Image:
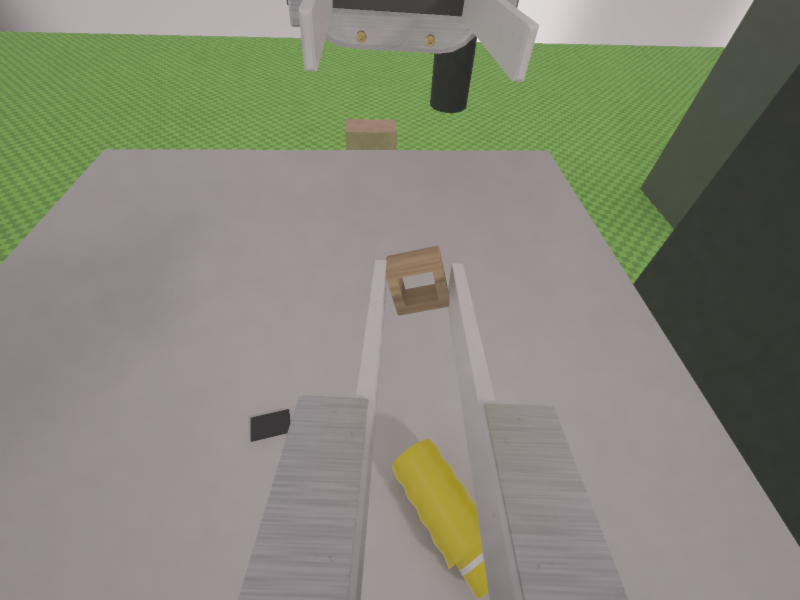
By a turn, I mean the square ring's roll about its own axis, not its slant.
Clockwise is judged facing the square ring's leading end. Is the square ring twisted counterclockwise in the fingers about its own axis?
No
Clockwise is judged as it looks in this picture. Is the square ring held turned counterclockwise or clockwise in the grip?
Counterclockwise
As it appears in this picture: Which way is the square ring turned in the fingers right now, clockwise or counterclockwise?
Counterclockwise
